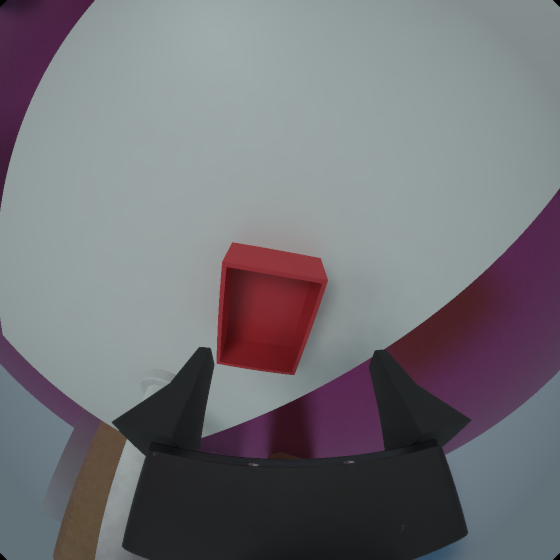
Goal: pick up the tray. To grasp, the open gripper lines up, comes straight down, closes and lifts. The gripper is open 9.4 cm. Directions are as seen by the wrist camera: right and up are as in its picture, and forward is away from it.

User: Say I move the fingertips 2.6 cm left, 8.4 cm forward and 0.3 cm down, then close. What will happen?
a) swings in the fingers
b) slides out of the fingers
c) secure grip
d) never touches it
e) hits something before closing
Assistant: d

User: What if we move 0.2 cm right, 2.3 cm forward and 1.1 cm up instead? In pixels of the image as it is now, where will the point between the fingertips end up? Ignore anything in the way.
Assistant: [294, 333]

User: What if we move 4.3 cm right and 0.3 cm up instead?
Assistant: [366, 351]

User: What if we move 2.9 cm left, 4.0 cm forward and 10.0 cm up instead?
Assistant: [251, 206]

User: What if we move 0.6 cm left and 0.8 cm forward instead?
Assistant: [282, 356]

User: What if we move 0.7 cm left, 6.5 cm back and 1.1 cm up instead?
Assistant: [284, 393]

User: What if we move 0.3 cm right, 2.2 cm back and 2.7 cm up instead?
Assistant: [303, 320]

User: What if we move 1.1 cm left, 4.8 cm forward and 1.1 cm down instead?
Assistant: [275, 353]

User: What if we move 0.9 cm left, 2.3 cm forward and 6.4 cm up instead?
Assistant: [278, 251]
